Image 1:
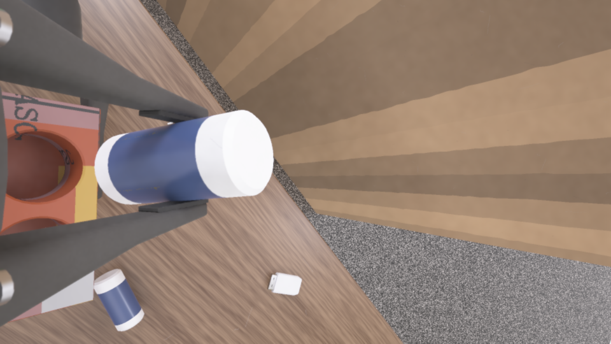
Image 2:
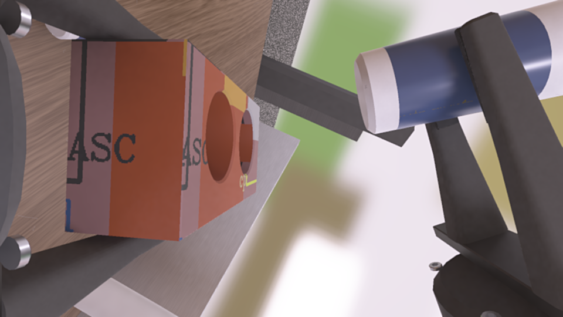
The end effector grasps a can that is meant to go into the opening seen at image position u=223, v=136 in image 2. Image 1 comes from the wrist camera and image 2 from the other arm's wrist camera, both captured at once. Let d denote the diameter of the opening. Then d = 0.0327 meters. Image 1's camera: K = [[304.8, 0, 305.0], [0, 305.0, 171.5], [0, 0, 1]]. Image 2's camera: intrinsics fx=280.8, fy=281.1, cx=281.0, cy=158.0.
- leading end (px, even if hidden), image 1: (127, 169)
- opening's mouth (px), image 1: (41, 166)
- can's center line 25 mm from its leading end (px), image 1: (173, 163)
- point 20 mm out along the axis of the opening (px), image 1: (54, 166)
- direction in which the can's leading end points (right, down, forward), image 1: [-0.92, 0.09, 0.39]
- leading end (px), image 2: (360, 95)
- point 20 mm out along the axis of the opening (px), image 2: (277, 139)
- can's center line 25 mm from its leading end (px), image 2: (437, 77)
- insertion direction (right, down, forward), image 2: [-0.99, -0.05, 0.11]
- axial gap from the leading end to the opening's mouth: 49 mm
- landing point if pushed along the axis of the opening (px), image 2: (225, 93)
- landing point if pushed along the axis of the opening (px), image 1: (83, 169)

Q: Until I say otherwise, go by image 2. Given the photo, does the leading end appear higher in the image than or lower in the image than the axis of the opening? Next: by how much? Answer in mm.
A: 16 mm higher

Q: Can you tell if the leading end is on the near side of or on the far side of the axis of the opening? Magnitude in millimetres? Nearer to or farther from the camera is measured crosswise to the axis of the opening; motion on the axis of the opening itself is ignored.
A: 3 mm to the far side

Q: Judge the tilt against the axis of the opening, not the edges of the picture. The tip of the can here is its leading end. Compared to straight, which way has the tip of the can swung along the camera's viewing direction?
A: Away from the camera

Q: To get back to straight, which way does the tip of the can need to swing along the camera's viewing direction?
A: Toward the camera
